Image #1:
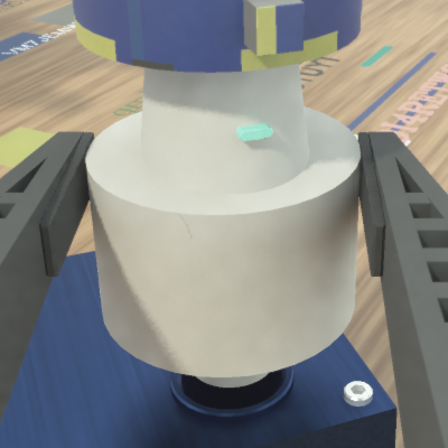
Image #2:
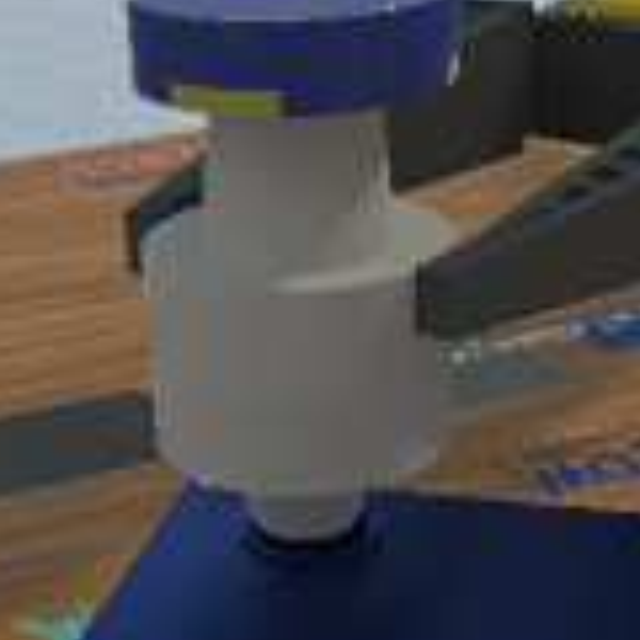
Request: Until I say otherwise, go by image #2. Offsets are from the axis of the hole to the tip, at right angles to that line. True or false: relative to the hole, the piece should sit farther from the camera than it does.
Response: True

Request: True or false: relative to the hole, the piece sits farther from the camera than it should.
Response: False

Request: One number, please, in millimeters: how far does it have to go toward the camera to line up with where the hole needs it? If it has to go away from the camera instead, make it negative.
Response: -1 mm

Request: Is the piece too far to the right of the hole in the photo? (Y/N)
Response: N
